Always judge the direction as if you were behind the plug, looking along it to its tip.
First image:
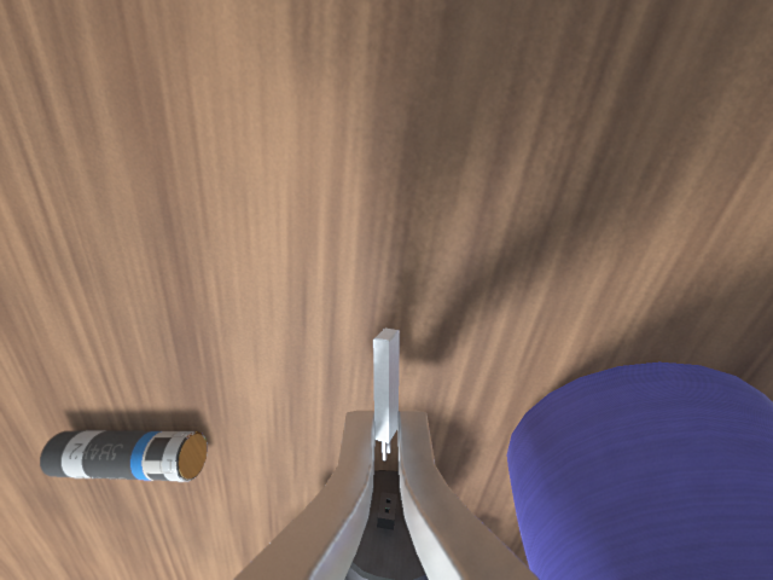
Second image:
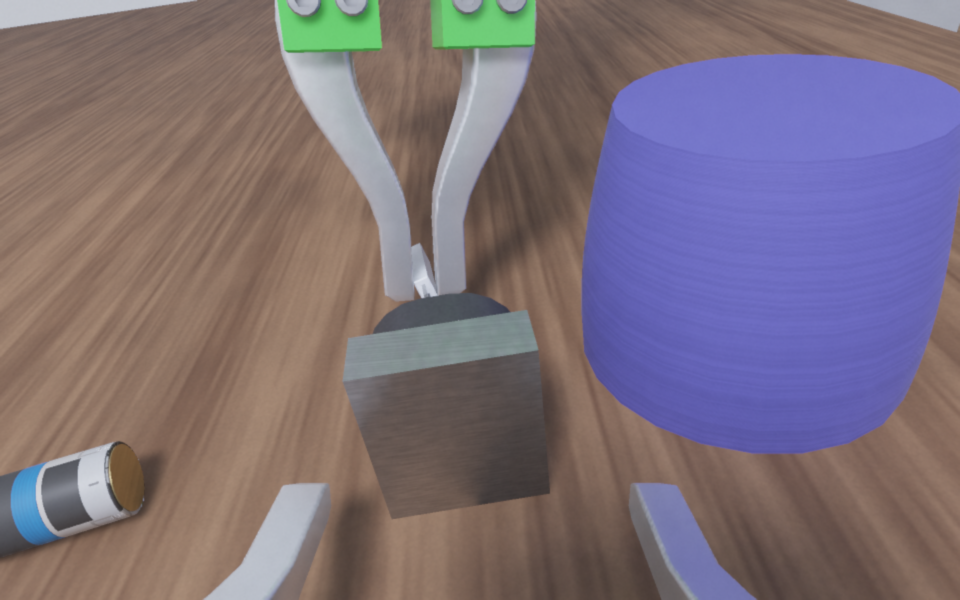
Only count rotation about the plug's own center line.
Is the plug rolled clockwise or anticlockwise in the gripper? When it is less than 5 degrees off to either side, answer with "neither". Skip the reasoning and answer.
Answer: clockwise
